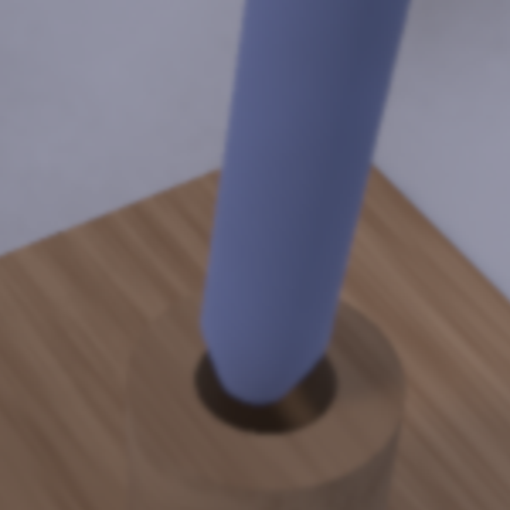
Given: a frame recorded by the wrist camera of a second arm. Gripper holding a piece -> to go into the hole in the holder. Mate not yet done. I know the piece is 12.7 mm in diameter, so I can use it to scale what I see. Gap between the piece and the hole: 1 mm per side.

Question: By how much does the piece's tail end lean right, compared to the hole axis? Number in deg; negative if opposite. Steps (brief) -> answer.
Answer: Lower end at (256, 371)
30 mm back along its center line: (295, 166)
If it were straight, that would be at (272, 138)
The difference has a component of 24.7 px right
At about 11.46 px/mm, that's 24.7 / 11.46 = 2.2 mm
Its tail end leans asin(2.2 / 30) = 4° that way, so its lower end points left
Final answer: 4
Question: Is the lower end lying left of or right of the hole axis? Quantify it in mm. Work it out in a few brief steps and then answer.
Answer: Lower end at (256, 371), hole at (265, 380)
Gap along the axis ≈ 1.6 mm
Pushed straight in, it lands at (256, 382)
Its miss has a component of 9.7 px left
Scale that way ≈ 9.78 px/mm
Offset = 9.7 / 9.78 = 1.0 mm
Final answer: left, 1.0 mm
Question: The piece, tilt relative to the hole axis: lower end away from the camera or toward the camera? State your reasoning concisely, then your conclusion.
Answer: If it were straight, the piece would be seen about 43° from end-on
It's seen about 37° from end-on
Its tail end leans 43 - 37 = 6° toward the camera, so its lower end points away from the camera
Final answer: away
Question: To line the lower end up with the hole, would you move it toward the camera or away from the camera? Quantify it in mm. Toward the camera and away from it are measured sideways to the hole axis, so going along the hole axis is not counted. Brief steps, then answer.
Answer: Lower end at (256, 371), hole at (265, 380)
Gap along the axis ≈ 1.6 mm
Pushed straight in, it lands at (256, 382)
Its miss has a component of 2.4 px toward the camera
Scale that way ≈ 7.25 px/mm
Offset = 2.4 / 7.25 = 0.3 mm
Final answer: away, 0.3 mm
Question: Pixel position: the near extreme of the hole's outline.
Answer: (262, 435)
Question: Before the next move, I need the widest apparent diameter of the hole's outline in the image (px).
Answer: 144 px
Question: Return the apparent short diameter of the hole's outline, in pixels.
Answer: 106 px
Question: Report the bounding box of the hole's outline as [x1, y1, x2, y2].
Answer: [194, 328, 337, 435]
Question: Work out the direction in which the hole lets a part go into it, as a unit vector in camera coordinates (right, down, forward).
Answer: [-0.03, 0.60, 0.80]
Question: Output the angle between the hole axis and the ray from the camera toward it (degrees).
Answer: 42 degrees
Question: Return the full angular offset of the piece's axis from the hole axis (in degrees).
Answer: 7 degrees
